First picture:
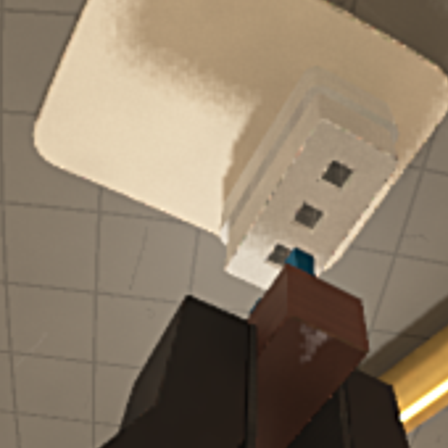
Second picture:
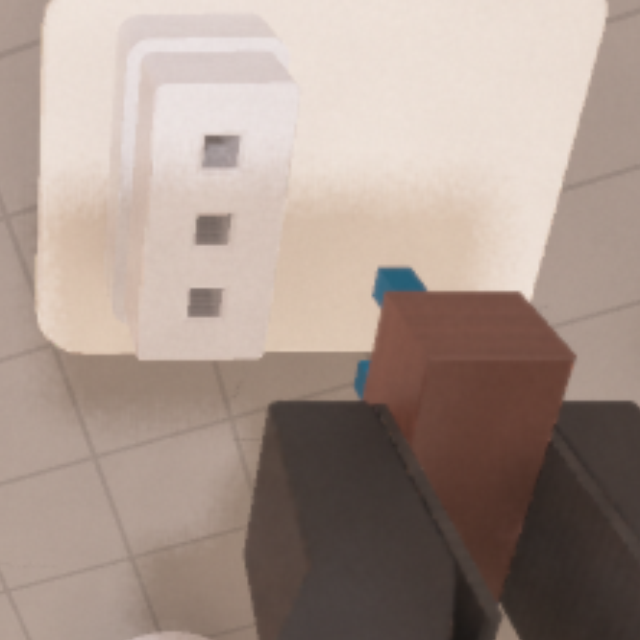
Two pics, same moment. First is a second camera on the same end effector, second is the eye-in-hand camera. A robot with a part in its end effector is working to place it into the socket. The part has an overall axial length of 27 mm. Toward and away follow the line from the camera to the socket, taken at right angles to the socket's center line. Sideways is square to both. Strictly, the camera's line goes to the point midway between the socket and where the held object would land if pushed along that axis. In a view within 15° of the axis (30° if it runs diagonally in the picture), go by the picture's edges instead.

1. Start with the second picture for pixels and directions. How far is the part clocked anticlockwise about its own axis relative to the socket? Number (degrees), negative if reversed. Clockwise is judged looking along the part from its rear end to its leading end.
-1
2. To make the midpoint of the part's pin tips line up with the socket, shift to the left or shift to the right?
left
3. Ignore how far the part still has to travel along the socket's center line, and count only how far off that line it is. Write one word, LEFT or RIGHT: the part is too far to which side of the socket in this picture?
RIGHT
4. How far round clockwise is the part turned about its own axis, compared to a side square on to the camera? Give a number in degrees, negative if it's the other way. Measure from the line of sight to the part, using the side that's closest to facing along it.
34
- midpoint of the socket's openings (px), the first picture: (308, 217)
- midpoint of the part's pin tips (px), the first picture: (263, 309)
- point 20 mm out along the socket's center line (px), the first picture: (312, 268)
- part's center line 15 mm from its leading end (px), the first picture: (262, 366)
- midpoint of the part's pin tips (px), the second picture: (371, 373)
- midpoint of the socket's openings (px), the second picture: (213, 232)
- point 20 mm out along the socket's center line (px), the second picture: (242, 297)
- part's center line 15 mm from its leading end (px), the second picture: (415, 450)
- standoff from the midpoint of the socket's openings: 39.9 mm
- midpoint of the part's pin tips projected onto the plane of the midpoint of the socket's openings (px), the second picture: (287, 227)
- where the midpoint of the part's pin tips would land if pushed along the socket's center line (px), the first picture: (264, 199)
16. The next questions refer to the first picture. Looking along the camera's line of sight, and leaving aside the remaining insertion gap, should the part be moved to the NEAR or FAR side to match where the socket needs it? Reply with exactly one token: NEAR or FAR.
FAR
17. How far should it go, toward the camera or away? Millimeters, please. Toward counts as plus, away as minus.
-5.1 mm
